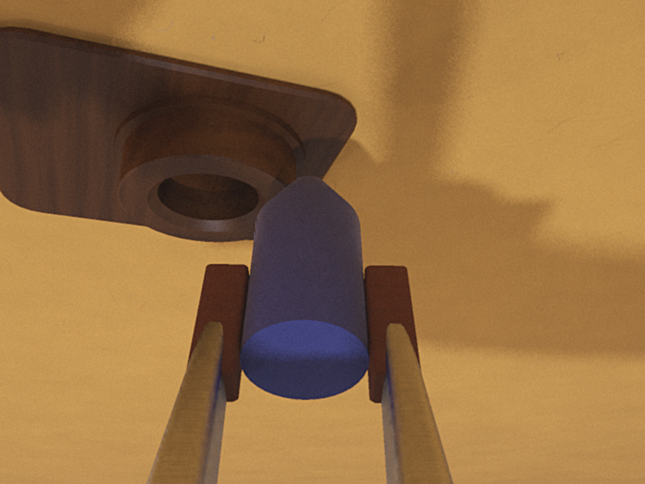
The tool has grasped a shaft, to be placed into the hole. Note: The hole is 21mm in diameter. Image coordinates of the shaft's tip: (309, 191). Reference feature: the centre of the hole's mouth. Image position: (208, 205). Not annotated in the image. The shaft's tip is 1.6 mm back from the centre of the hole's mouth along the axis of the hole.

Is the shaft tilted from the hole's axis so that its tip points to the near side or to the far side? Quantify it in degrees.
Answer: 22° to the far side

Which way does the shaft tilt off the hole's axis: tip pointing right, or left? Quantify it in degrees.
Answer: 3° right

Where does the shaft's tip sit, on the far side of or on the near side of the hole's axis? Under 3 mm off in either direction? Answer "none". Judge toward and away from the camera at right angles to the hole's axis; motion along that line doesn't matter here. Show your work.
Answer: Tip at (309, 191), hole at (208, 205)
Gap along the axis ≈ 1.6 mm
Pushed straight in, it lands at (308, 184)
Its miss has a component of 24.8 px to the near side
Scale that way ≈ 2.46 px/mm
Offset = 24.8 / 2.46 = 10.1 mm
Final answer: near side
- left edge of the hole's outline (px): (156, 203)
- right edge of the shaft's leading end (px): (327, 192)
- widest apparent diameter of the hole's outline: 102 px
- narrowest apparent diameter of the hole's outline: 49 px
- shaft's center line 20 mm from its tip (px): (307, 261)
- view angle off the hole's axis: 61°
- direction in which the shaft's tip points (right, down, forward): [0.00, -0.67, 0.74]
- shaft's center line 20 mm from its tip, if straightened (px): (309, 285)
